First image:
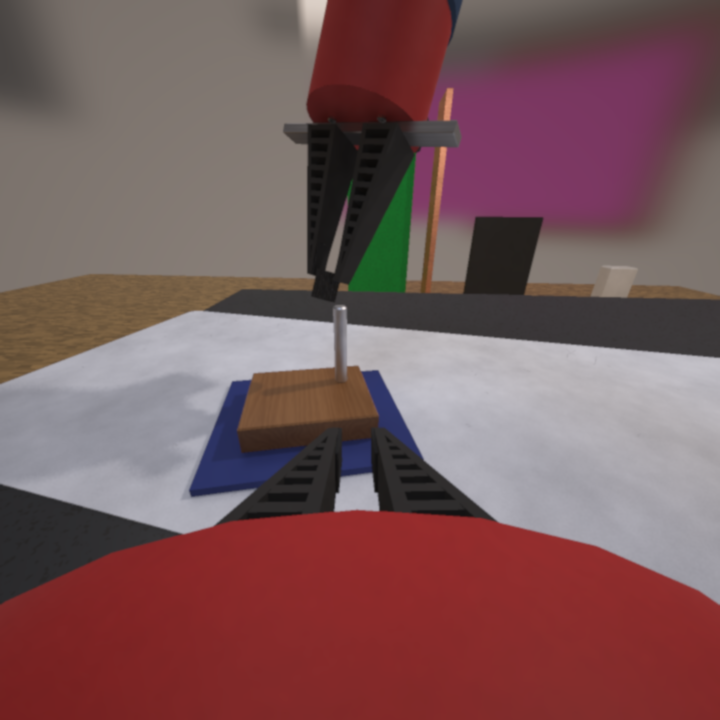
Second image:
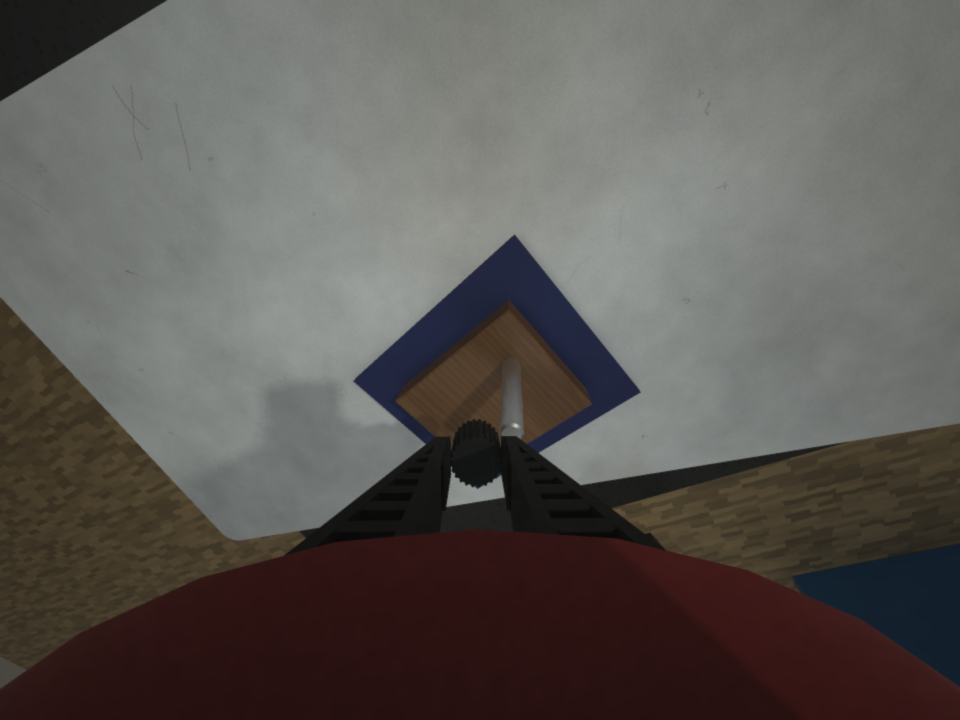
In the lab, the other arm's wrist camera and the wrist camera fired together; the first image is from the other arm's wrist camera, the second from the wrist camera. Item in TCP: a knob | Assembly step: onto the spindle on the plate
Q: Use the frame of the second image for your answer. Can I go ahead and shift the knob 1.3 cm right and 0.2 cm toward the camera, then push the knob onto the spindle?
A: No. Swing the knob's tail end 4 degrees left and 20 degrees away from the camera, pivoting on its leading end. Then make that move, and guide it straight on.
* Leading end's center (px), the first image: [323, 299]
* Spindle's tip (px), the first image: [339, 306]
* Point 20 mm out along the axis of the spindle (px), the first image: [339, 275]
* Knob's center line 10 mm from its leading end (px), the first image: [326, 284]
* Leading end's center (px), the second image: [476, 440]
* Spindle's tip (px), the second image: [511, 434]
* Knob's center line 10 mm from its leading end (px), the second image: [476, 451]
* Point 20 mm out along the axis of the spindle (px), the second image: [511, 475]
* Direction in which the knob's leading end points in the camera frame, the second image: [-0.01, -0.13, 0.99]
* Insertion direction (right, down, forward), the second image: [0.08, -0.45, 0.89]
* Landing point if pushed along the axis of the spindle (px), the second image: [477, 435]
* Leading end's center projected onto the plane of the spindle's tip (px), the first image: [323, 303]
